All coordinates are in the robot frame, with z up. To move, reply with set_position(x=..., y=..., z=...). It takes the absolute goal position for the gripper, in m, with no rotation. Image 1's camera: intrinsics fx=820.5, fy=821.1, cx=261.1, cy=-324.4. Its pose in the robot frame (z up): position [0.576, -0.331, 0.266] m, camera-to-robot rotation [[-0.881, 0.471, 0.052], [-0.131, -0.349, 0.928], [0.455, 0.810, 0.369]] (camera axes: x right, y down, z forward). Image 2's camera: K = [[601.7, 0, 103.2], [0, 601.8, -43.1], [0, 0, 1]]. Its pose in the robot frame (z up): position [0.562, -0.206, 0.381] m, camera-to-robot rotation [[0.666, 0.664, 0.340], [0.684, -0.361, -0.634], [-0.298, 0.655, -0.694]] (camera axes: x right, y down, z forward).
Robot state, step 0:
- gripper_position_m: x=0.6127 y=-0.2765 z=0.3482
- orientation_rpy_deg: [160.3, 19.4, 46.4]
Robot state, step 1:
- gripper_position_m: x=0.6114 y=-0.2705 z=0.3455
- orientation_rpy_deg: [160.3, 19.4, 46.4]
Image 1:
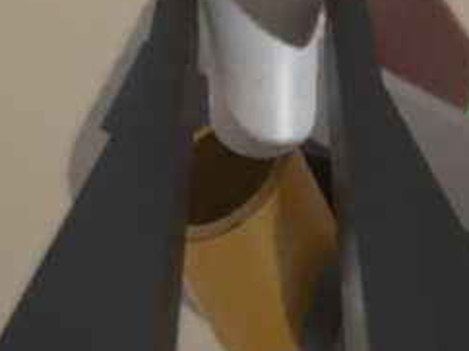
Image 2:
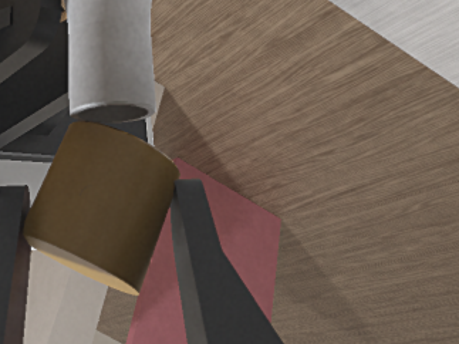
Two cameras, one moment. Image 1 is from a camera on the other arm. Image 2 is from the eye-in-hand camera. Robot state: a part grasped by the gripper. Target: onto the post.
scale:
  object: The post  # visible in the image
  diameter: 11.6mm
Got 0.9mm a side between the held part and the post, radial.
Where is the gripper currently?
x=0.6114 y=-0.2705 z=0.3455

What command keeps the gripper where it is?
set_position(x=0.6114, y=-0.2705, z=0.3455)

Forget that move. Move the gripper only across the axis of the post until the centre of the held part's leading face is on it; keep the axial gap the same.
set_position(x=0.6069, y=-0.2672, z=0.3478)

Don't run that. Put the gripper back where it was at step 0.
set_position(x=0.6127, y=-0.2765, z=0.3482)
